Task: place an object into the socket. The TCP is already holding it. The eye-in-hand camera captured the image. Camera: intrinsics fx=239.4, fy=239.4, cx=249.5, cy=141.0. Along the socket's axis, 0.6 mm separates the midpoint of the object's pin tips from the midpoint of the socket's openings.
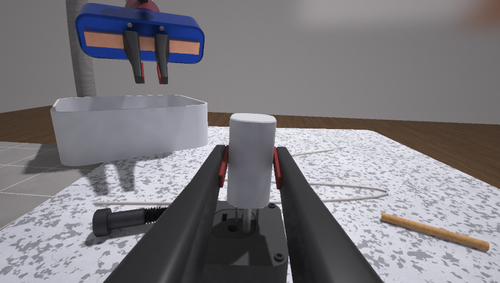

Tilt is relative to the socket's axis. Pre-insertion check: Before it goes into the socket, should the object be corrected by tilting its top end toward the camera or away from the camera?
Its top end should be tilted 2° toward the camera.
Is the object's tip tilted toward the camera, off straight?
Yes.
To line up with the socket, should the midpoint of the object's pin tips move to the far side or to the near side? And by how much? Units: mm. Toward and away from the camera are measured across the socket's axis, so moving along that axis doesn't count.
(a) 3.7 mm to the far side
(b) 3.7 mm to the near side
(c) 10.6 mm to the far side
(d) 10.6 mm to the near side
a
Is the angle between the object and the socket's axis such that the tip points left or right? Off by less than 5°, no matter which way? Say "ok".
ok
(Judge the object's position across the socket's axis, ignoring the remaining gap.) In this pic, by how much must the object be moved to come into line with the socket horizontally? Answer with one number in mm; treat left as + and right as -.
+7.7 mm
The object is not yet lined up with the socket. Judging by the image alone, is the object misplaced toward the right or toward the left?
Toward the right
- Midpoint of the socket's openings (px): [233, 222]
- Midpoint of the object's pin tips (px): [246, 225]
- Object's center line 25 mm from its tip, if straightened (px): [247, 187]
